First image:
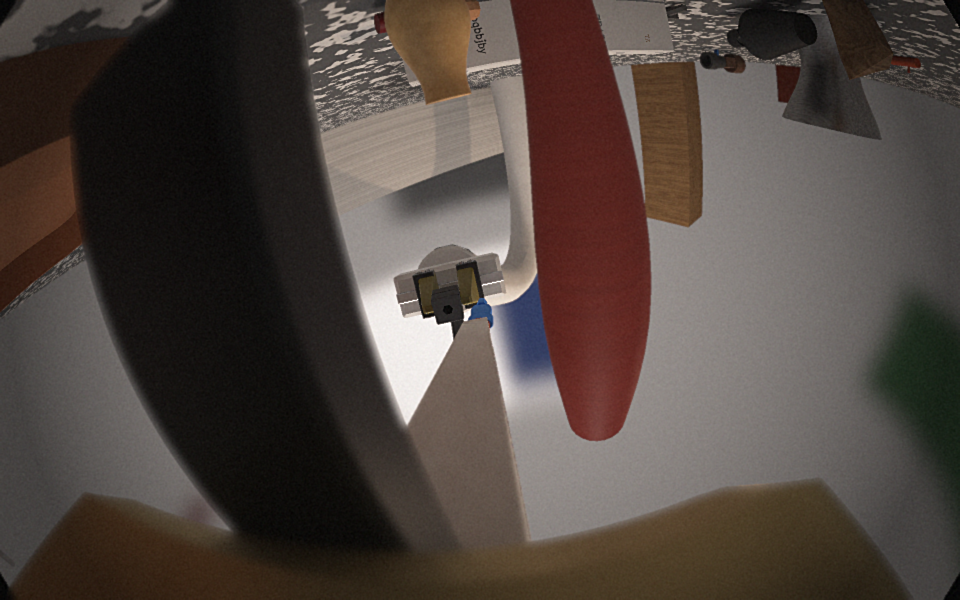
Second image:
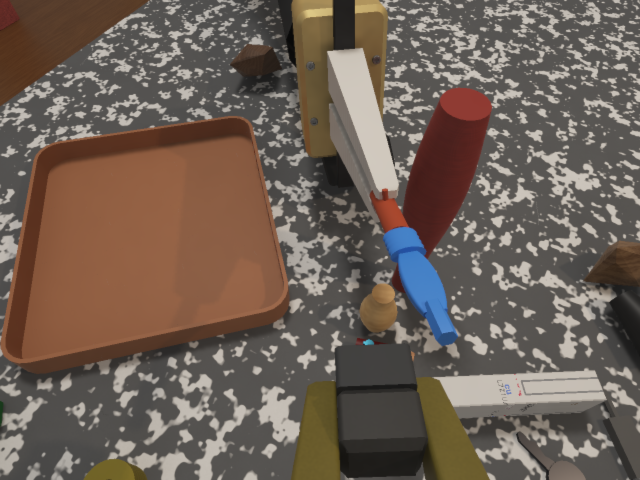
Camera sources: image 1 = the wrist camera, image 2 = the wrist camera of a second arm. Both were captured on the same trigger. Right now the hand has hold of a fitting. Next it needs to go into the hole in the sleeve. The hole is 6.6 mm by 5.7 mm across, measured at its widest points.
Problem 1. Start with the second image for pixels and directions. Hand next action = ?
Tilt the fitting's back end 7 degrees right and 6 degrees towards the camera, pivoting on its tip. Twist it 5 degrees counterclockwise, as seen from its back end. Move the fitting 20.3 mm left and 6.5 mm towards the camera. Then guide it straight in.
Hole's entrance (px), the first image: (447, 309)
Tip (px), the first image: (482, 302)
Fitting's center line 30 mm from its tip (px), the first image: (480, 314)
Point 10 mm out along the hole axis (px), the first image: (447, 315)
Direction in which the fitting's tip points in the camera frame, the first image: [0.03, -0.20, 0.98]
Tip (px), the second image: (447, 338)
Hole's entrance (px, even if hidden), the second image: (370, 363)
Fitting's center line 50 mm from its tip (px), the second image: (398, 234)
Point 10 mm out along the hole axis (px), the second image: (367, 330)
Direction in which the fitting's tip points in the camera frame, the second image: [0.11, 0.56, -0.82]
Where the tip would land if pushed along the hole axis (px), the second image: (454, 365)
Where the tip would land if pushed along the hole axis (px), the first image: (480, 298)
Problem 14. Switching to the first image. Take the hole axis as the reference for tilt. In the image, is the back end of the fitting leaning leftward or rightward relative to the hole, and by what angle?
Leftward, 6°
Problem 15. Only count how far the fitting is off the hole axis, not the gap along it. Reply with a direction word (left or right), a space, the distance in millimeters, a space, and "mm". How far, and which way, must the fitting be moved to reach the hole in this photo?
left 21.0 mm
